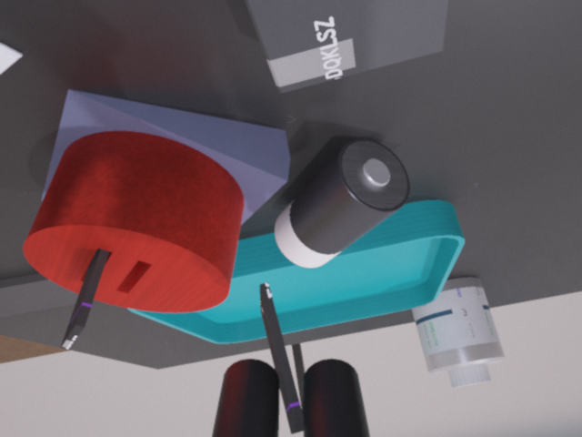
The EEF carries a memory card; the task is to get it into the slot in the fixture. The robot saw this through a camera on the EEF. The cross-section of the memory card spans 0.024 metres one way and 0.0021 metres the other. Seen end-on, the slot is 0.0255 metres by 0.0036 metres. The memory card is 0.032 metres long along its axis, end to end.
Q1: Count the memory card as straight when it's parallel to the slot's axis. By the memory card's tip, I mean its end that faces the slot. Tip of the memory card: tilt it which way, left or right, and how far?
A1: 22° to the right
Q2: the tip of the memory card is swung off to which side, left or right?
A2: left
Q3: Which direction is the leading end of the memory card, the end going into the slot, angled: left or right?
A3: left
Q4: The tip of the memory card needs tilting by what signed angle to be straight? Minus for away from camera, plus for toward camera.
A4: -2°
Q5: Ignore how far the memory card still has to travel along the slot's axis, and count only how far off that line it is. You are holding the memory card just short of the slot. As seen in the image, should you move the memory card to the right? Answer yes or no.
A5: No
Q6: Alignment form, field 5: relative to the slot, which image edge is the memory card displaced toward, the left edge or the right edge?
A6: Right edge
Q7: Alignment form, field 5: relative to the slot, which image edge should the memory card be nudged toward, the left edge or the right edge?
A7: Left edge
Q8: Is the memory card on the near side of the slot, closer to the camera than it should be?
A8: Yes
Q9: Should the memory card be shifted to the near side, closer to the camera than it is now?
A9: No
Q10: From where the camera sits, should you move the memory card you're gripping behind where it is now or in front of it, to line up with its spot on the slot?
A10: Behind
